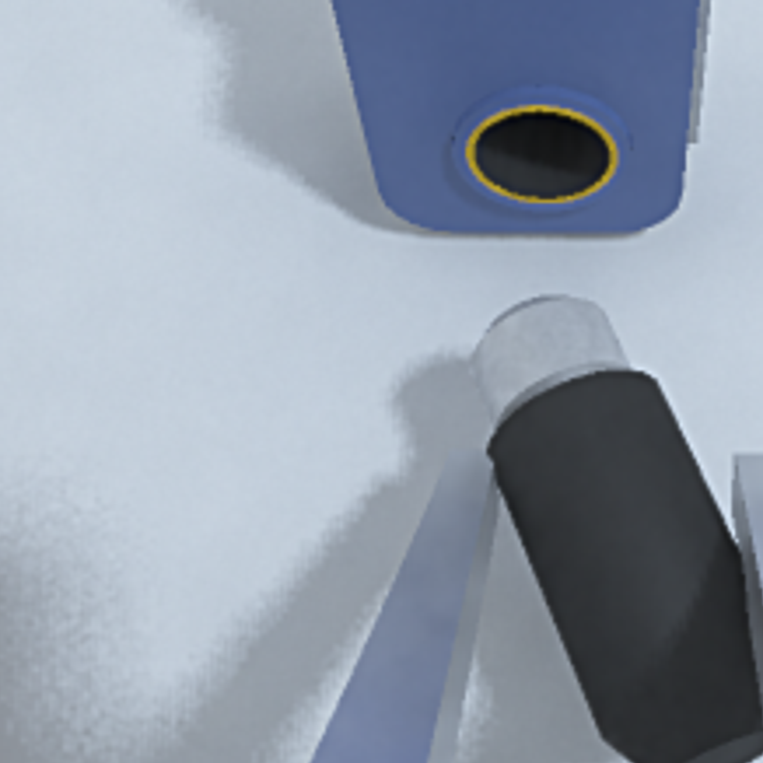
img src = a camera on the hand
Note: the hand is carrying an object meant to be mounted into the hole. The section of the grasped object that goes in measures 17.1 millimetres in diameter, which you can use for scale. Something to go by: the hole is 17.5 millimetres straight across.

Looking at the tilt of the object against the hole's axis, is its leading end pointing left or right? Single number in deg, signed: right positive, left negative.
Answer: -22.4
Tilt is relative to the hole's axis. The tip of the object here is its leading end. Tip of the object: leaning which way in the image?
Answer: Left
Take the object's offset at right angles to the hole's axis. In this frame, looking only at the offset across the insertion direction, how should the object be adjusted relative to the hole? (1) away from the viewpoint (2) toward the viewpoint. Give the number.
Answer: 1
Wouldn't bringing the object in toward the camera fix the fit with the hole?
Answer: No
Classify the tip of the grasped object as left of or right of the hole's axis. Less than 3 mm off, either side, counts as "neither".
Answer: neither
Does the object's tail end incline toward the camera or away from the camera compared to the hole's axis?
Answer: Toward
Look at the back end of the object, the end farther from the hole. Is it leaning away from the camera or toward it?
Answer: Toward it
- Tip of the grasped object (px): (531, 328)
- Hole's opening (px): (542, 156)
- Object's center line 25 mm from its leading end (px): (611, 508)
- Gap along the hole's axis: 28.4 mm
